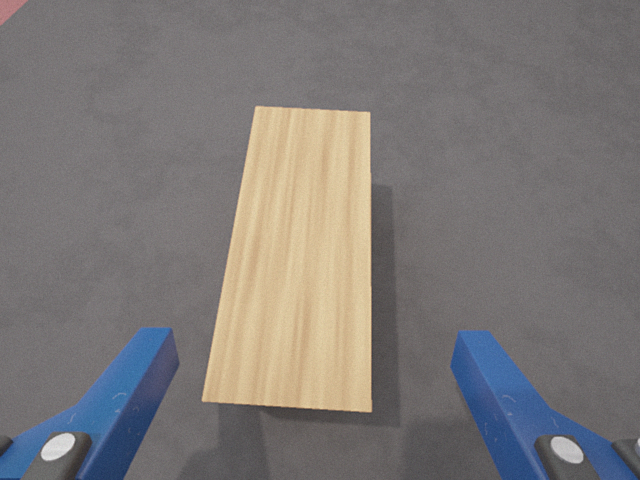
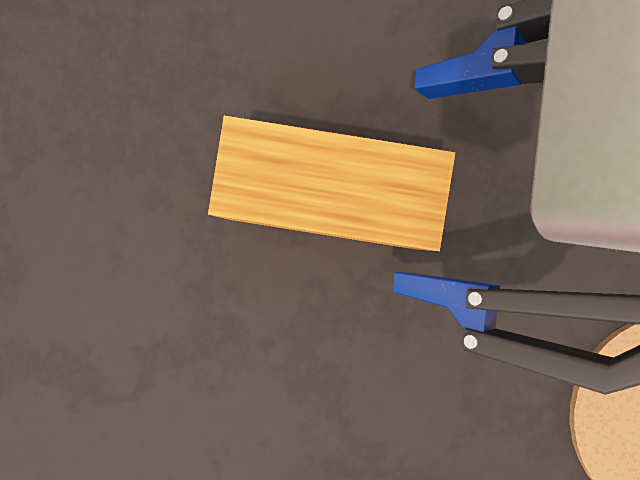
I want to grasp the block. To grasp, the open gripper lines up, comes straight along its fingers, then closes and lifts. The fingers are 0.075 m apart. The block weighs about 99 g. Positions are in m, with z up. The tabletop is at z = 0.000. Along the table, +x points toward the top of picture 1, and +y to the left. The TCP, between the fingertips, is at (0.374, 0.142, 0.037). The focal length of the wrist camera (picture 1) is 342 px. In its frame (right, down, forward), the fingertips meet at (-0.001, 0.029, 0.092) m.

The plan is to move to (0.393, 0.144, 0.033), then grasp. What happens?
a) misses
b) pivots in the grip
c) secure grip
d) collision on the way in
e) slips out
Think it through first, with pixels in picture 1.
Open fingertips: (185, 284) and (432, 286)
Their height above the table: 0.033 m
Way in: clear.
The fingers overlap it by 0.022 m from their tips.
Width at the pads: 0.040 m
Once gripped, the pads press on it head-on.
Weight: about 99 g
Center of mass: (304, 255)
The pads can hold that.
Answer: c
